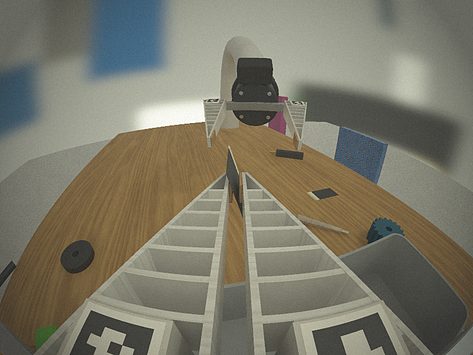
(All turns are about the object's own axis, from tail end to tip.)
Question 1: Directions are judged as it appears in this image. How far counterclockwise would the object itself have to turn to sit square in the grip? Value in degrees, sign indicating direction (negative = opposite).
-18
